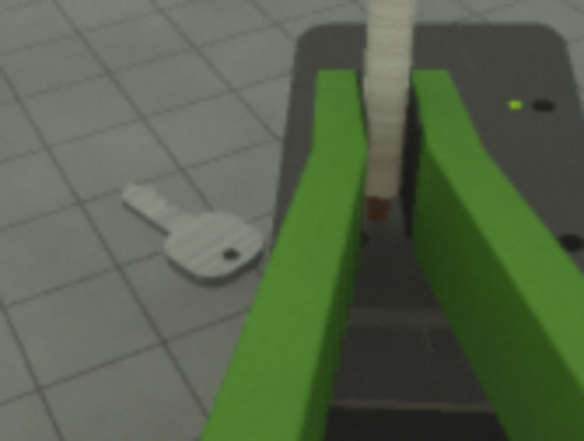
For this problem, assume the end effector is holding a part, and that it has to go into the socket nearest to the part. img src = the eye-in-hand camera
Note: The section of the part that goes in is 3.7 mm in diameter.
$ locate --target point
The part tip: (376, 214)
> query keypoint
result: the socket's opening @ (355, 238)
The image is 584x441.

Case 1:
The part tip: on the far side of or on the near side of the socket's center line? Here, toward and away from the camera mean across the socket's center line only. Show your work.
Lower end at (376, 214), socket at (355, 238)
Gap along the axis ≈ 3.4 mm
Pushed straight in, it lands at (376, 232)
Its miss has a component of 6.4 px to the far side
Scale that way ≈ 4.17 px/mm
Offset = 6.4 / 4.17 = 1.5 mm
Answer: far side

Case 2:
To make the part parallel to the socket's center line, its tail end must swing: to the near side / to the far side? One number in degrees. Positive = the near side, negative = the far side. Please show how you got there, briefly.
If it were straight, the part would be seen about 51° from end-on
It's seen about 51° from end-on
Its tail end leans 51 - 51 = 0°
Answer: 0

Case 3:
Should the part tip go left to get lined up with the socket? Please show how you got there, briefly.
Lower end at (376, 214), socket at (355, 238)
Gap along the axis ≈ 3.4 mm
Pushed straight in, it lands at (376, 232)
Its miss has a component of 21.3 px right
Scale that way ≈ 6.5 px/mm
Offset = 21.3 / 6.5 = 3.3 mm
Answer: yes

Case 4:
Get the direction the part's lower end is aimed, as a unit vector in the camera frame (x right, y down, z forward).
[0.01, 0.85, 0.53]

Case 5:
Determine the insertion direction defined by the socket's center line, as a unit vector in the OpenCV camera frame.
[0.07, 0.85, 0.51]

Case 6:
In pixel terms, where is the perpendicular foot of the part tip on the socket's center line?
(355, 221)
